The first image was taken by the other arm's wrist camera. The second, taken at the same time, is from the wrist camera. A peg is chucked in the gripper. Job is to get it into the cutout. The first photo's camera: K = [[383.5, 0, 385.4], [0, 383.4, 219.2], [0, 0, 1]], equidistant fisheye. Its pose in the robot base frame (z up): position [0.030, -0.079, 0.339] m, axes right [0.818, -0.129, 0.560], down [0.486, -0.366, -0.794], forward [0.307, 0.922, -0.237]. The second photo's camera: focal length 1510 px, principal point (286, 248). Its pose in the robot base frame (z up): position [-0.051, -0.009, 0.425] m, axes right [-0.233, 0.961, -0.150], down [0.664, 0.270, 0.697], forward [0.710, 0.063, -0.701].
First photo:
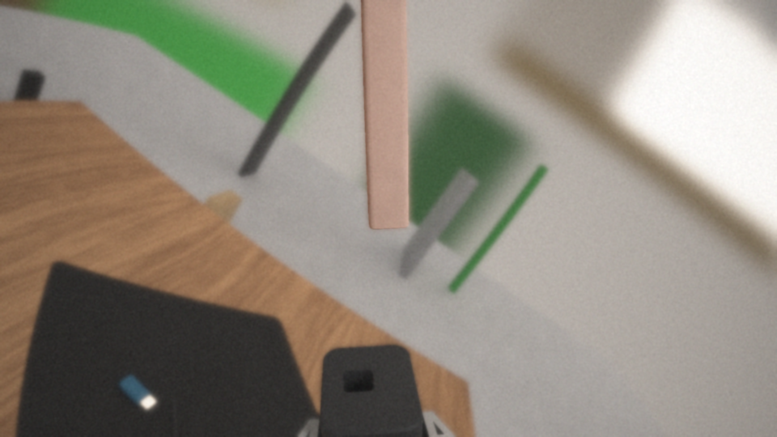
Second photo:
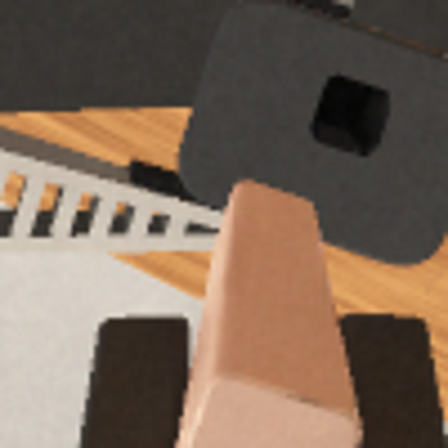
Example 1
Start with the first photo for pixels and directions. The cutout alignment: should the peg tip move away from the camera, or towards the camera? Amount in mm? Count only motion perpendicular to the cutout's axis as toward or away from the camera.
Away, 9.1 mm
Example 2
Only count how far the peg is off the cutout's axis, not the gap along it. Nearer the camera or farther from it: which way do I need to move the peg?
Farther from it.
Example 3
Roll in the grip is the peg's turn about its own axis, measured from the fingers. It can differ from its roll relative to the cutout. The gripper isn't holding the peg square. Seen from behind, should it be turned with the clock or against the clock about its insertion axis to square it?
It should be turned against the clock.
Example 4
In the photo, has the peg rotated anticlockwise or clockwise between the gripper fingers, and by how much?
It has rotated 19° clockwise between the fingers.
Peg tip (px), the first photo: (387, 222)
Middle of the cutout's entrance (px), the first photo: (358, 380)
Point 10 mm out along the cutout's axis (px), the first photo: (356, 357)
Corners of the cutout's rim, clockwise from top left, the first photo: (342, 371), (372, 369), (374, 390), (342, 392)
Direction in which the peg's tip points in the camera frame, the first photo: [0.02, 0.93, 0.37]
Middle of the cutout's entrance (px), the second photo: (351, 116)
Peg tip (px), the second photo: (264, 229)
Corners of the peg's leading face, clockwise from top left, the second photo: (237, 175), (318, 203), (290, 282), (210, 255)
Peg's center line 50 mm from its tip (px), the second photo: (264, 352)
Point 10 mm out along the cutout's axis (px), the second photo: (355, 123)
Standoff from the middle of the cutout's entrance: 56.8 mm
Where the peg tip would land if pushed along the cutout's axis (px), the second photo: (264, 161)
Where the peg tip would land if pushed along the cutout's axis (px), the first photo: (391, 400)
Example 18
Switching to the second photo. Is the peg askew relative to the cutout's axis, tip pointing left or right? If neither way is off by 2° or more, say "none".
none
